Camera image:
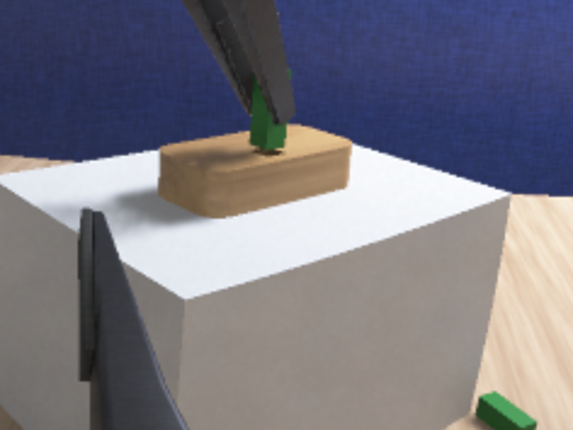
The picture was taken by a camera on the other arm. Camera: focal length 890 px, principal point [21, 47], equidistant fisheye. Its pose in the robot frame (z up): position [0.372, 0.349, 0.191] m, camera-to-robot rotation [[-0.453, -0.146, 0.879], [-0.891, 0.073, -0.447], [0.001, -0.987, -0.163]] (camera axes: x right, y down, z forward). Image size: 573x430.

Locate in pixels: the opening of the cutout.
[268, 151]

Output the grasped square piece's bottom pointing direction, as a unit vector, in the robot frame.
[-0.01, 0.04, -1.00]

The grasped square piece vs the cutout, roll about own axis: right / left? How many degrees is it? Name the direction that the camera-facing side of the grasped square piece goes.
Hard to tell from this view: somewhere between 18 degrees left and 26 degrees right. A closer look or another angle would help.

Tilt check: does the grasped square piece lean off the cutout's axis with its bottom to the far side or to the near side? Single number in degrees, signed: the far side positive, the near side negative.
-2

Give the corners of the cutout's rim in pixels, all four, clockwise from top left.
[249, 150], [269, 146], [287, 153], [267, 157]

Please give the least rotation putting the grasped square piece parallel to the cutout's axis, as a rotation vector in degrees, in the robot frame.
[-2, -1, 0]

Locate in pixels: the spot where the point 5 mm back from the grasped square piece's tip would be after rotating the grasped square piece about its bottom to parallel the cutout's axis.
[267, 131]

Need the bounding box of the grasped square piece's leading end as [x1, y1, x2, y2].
[249, 141, 285, 150]

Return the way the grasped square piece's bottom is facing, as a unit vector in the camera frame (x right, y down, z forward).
[-0.03, 0.99, 0.14]

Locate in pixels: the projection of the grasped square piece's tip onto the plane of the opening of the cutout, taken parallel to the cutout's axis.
[266, 151]

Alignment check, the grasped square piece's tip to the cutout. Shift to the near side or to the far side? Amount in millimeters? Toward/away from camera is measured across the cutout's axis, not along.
Hard to tell from this view: probably between 8.0 mm to the near side and 5.0 mm to the far side. I'd look again from closer, or from another side.

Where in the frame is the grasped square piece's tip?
[267, 145]

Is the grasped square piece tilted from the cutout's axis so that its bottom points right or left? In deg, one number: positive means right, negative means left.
-1

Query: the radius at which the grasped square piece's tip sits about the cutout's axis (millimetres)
0.9
